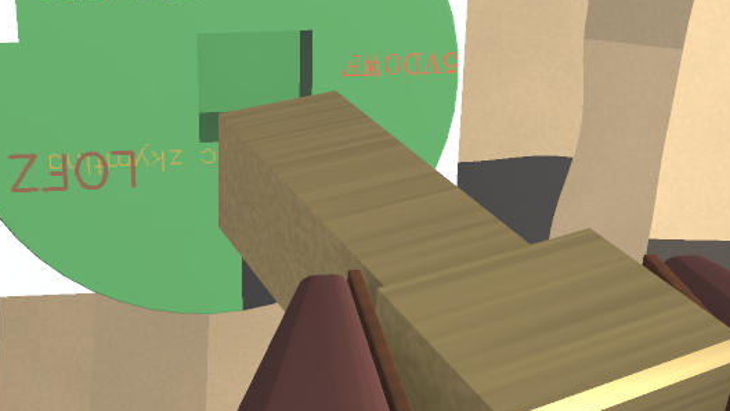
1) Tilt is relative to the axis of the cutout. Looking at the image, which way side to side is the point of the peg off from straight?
Left

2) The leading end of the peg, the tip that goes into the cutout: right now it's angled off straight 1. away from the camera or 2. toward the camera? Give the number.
2

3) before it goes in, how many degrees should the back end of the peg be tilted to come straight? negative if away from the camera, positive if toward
+12.8°

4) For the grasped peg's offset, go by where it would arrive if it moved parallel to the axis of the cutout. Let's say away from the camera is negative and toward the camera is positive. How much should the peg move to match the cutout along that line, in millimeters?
+1.0 mm

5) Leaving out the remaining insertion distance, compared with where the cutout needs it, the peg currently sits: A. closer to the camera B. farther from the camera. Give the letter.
B

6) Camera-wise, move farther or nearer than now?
Nearer
